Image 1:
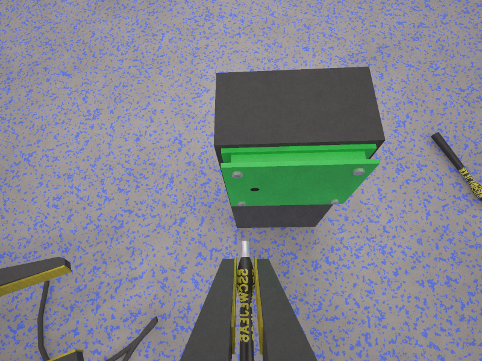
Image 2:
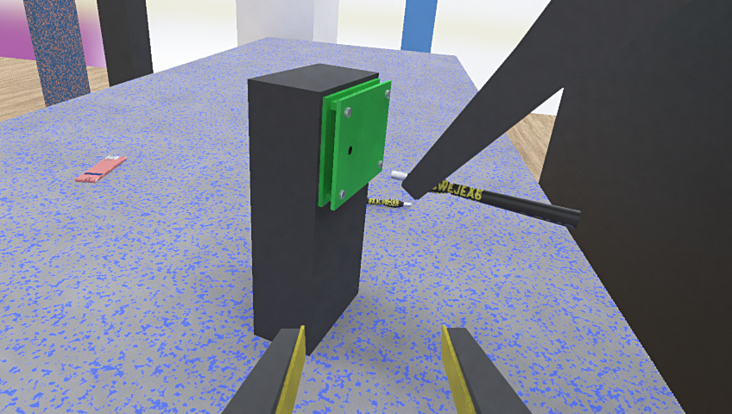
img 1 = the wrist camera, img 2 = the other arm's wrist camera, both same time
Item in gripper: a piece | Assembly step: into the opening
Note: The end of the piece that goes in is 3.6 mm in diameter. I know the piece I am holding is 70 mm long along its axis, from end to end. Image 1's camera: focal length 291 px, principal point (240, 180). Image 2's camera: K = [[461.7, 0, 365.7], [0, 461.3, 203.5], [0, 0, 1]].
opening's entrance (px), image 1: (254, 189)
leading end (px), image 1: (245, 241)
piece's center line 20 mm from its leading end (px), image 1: (245, 293)
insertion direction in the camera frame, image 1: [-0.01, -0.93, 0.38]
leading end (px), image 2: (392, 173)
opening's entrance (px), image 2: (350, 150)
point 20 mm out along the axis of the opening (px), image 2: (394, 160)
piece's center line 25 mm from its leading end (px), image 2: (453, 189)
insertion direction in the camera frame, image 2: [-0.92, -0.24, 0.32]
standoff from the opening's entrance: 21.1 mm
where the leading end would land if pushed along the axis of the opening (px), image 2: (344, 162)
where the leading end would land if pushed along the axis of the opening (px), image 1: (244, 193)

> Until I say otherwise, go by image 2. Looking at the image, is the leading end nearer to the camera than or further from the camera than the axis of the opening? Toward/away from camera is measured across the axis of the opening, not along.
nearer

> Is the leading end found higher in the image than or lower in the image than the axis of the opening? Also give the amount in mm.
lower, 5.4 mm

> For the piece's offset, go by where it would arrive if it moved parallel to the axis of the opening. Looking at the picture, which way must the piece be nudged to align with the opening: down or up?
Up

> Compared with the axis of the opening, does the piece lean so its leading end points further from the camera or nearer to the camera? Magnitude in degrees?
nearer, 1 degree

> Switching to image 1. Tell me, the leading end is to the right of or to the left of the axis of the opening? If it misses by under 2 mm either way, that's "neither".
left
